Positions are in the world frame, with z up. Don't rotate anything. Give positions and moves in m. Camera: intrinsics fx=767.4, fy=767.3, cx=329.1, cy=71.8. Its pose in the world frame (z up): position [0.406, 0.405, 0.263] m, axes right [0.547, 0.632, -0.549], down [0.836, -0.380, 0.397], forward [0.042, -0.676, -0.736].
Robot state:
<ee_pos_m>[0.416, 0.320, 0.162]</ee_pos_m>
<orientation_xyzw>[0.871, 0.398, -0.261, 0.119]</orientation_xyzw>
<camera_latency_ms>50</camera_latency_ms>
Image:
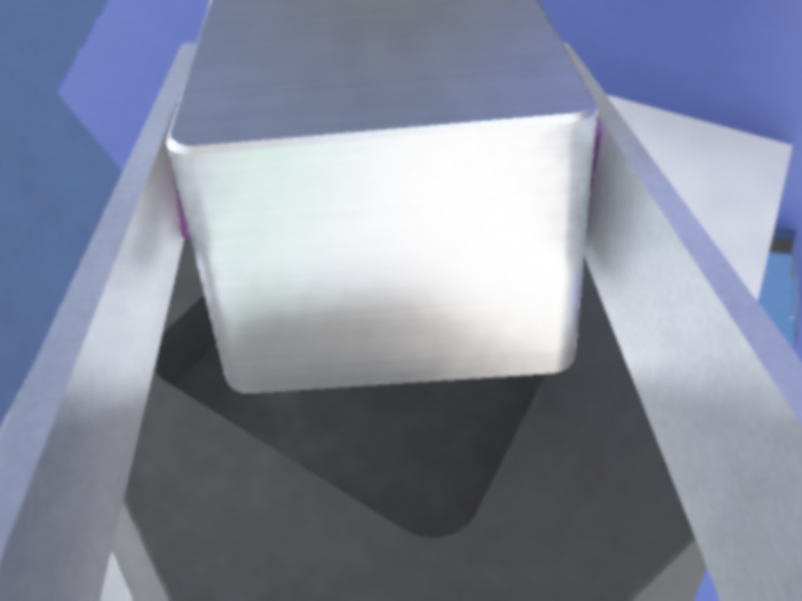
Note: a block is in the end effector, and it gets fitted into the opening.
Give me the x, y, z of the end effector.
[0.416, 0.320, 0.162]
